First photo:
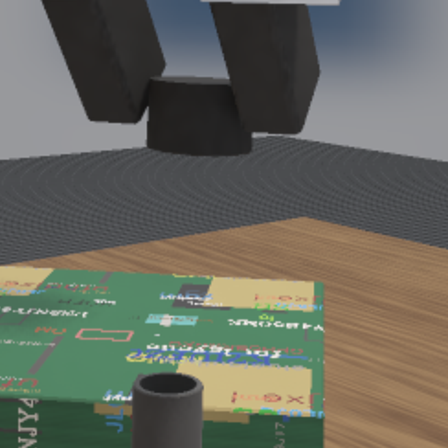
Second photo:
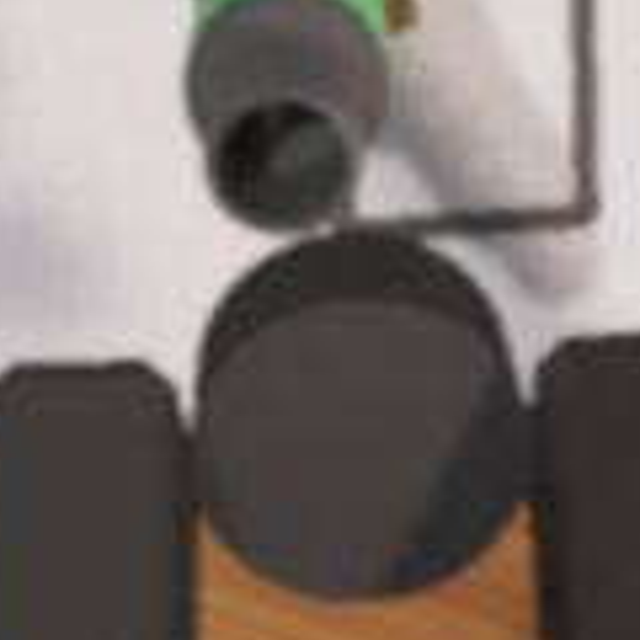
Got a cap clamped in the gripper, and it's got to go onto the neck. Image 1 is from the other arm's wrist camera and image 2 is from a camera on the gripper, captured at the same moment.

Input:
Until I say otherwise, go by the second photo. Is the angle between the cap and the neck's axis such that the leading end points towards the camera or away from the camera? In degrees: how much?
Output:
1.1 degrees away

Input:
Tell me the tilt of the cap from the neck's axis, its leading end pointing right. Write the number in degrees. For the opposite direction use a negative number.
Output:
-1.2

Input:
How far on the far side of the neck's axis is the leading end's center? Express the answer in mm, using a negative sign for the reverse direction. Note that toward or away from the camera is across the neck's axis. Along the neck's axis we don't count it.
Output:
-1

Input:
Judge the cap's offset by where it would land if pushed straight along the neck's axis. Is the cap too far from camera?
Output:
No
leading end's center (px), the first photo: [199, 149]
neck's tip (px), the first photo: [168, 383]
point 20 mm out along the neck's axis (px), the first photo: [170, 269]
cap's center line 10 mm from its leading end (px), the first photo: [201, 90]
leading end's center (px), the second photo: [352, 372]
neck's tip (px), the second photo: [282, 163]
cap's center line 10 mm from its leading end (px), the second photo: [359, 443]
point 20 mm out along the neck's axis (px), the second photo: [279, 256]
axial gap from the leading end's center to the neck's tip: 41 mm
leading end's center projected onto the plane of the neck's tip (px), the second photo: [342, 153]
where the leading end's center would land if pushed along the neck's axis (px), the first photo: [193, 386]
